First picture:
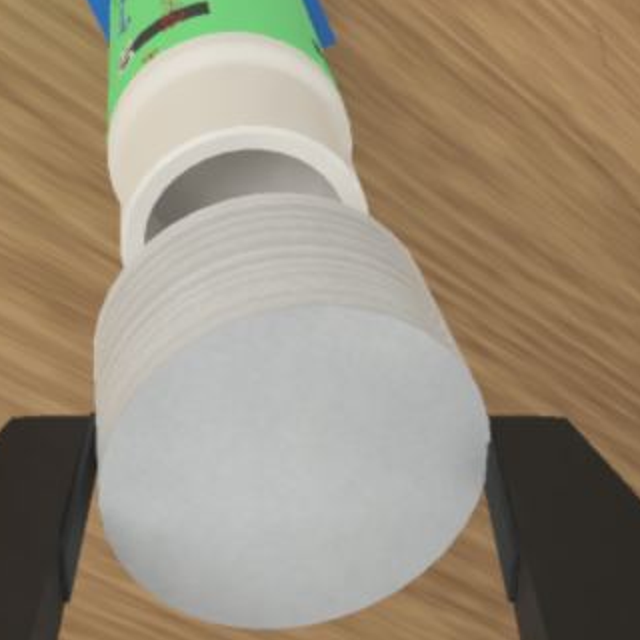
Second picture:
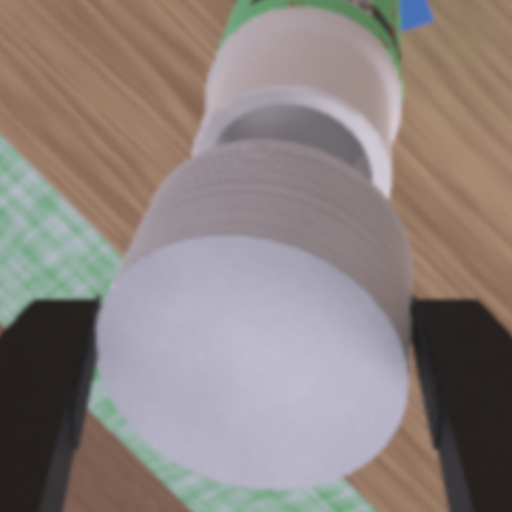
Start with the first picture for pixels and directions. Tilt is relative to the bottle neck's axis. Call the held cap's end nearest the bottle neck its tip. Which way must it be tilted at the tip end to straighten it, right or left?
right
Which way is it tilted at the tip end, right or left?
left
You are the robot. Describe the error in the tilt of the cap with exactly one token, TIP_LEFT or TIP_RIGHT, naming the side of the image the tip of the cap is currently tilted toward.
TIP_LEFT
